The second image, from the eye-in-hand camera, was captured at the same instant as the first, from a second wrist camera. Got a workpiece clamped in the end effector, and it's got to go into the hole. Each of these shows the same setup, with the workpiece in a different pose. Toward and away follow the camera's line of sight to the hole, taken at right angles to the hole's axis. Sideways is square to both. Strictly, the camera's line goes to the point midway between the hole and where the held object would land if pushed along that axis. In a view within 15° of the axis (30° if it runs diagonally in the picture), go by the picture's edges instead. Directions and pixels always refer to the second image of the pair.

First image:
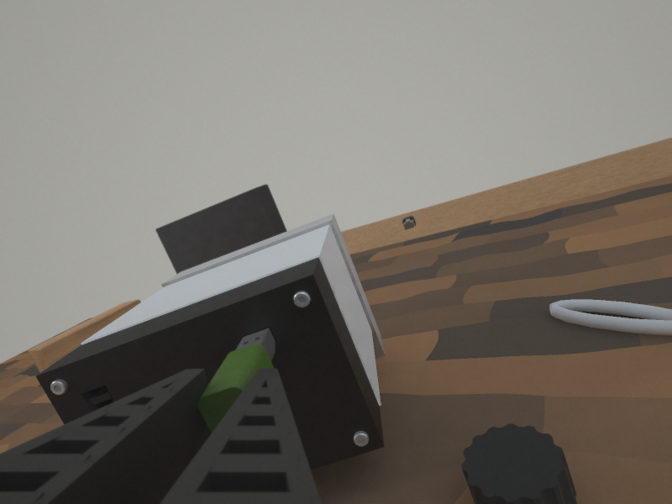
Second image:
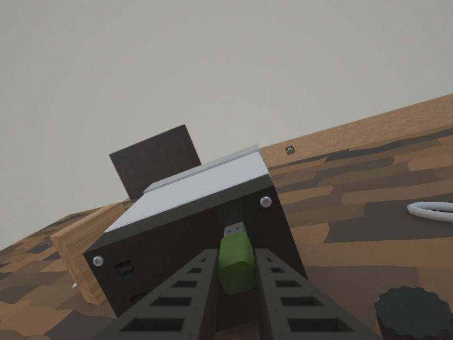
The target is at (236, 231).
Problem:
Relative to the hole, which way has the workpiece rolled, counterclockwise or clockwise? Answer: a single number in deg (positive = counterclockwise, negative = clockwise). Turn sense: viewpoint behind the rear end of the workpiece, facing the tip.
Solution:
0
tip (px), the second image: (236, 231)
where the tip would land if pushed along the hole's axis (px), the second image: (236, 231)
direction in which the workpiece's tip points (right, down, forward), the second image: [0.02, -0.22, 0.98]

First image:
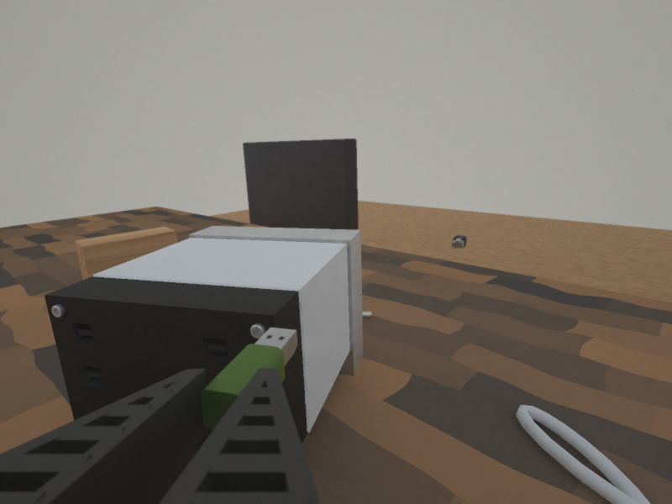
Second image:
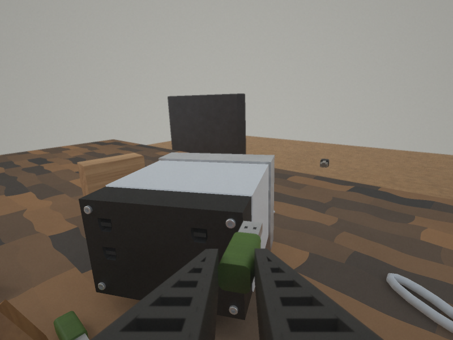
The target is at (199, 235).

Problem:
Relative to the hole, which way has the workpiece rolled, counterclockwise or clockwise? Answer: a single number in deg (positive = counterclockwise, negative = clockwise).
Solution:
0
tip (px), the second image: (253, 229)
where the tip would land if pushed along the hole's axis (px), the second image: (255, 222)
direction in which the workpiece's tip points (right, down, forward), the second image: [0.26, -0.26, 0.93]
